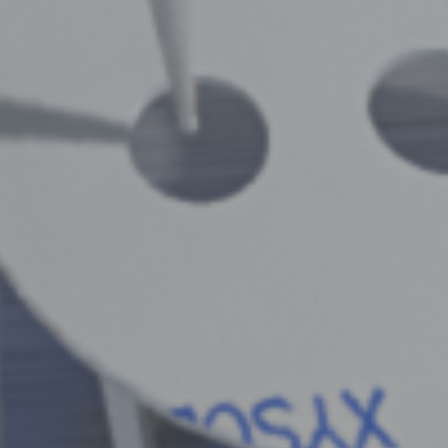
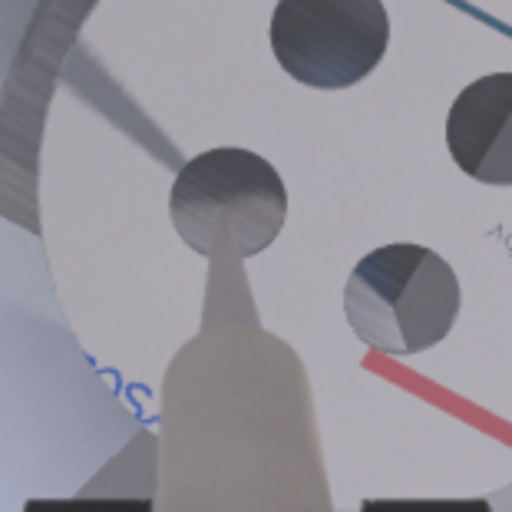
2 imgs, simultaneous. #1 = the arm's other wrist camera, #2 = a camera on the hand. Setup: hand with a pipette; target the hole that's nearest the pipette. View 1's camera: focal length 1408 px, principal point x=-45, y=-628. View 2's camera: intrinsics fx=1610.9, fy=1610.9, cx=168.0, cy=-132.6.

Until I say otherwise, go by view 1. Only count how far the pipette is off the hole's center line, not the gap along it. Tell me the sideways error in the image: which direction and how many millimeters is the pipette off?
Left, 0.8 mm
